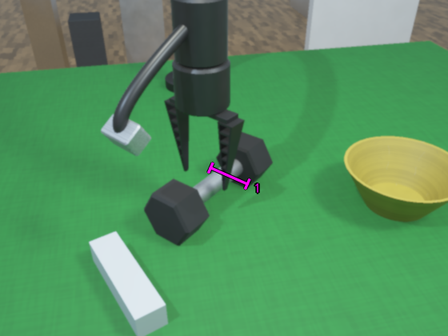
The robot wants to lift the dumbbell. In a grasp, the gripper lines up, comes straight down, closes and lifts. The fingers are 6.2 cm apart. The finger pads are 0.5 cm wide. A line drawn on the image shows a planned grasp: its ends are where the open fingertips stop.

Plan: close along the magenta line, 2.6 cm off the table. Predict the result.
It swings in the fingers, since they grip too far from its center of mass.
